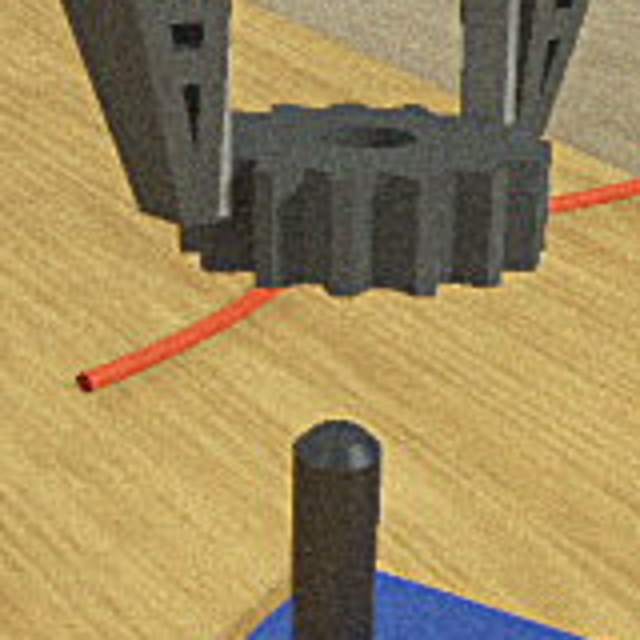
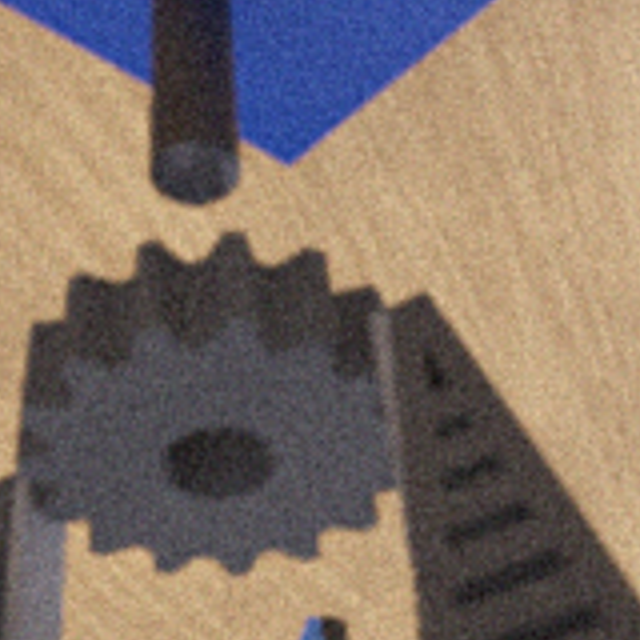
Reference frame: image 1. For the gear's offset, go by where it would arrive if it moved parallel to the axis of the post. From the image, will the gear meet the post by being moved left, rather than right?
Yes
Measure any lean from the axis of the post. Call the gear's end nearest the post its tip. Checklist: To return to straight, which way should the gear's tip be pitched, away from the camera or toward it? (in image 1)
The tip should be pitched 6.9° away from the camera.
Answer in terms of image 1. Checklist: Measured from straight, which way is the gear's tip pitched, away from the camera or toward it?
The tip is pitched 6.9° toward the camera.
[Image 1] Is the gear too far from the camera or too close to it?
Too close to the camera, by 2.0 mm.
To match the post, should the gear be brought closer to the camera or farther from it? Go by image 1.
Farther
